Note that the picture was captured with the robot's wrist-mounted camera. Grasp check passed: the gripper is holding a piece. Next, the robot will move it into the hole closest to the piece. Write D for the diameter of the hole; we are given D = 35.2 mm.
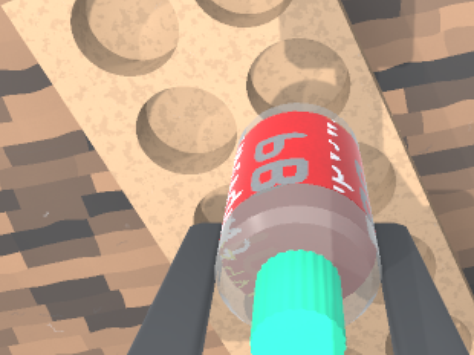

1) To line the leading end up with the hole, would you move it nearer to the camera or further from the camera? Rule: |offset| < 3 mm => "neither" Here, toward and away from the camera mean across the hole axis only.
neither
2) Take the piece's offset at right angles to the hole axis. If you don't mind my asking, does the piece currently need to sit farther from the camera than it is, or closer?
farther
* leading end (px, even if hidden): [298, 152]
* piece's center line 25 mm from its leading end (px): [298, 222]
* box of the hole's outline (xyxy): [246, 38, 350, 131]
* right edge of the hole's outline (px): [350, 86]
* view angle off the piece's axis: 35 degrees
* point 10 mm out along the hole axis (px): [298, 101]
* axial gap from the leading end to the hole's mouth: 39 mm
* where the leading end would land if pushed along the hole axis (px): [298, 82]
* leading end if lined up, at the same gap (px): [298, 157]
